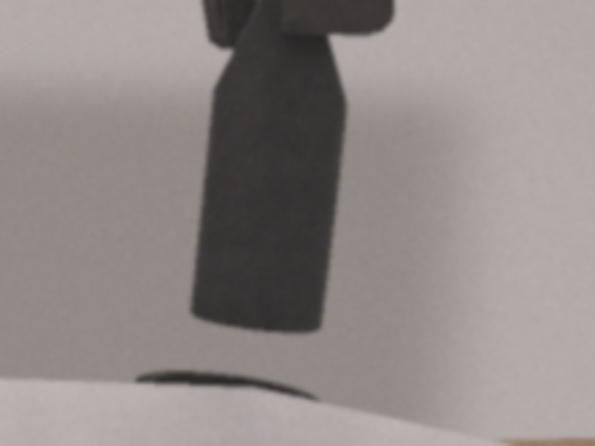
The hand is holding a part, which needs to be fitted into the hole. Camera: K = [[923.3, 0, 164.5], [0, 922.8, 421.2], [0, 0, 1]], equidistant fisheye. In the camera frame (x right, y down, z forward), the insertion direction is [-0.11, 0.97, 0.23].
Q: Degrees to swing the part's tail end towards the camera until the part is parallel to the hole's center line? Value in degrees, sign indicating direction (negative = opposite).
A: -1

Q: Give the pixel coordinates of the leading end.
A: [255, 321]

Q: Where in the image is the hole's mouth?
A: [228, 390]

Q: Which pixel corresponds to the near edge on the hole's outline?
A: [225, 406]

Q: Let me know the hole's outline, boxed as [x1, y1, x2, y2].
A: [153, 374, 302, 409]

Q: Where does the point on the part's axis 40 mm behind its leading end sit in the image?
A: [285, 50]

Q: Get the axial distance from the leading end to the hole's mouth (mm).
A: 10.4 mm

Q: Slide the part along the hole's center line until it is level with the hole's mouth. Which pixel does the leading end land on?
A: [246, 391]
